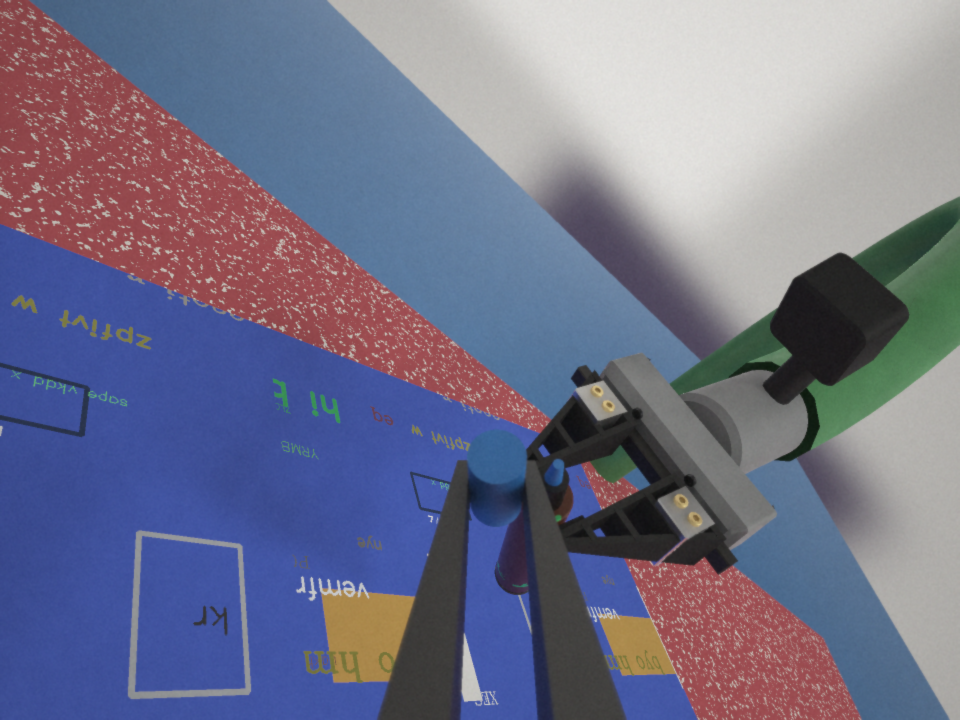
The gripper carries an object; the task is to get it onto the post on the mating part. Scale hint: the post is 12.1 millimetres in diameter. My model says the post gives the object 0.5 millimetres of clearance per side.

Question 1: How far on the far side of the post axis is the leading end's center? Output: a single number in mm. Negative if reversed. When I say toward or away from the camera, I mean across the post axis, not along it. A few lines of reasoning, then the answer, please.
Leading end at (496, 502), post at (558, 464)
Gap along the axis ≈ 6.4 mm
Pushed straight on, it lands at (494, 510)
Its miss has a component of 64.7 px to the near side
Scale that way ≈ 2.9 px/mm
Offset = 64.7 / 2.9 = 22.3 mm
Answer: -22.3

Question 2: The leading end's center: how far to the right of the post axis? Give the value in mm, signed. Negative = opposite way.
-14.8

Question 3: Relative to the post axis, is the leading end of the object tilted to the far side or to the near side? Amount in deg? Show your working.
If it were straight, the object would be seen about 24° from end-on
It's seen about 21° from end-on
Its back end leans 24 - 21 = 3° to the near side, so its leading end points to the far side
Answer: far side, 3°

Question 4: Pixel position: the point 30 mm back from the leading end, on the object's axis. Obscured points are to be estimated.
(496, 459)

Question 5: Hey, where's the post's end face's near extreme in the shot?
(557, 468)

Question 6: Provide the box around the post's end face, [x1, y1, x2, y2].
[553, 459, 564, 469]

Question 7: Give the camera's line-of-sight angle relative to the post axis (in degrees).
28°

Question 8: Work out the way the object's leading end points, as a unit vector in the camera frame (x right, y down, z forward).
[0.01, 0.56, 0.83]

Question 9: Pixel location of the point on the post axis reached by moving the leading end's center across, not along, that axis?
(562, 455)

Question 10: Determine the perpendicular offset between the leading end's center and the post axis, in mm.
26.8 mm
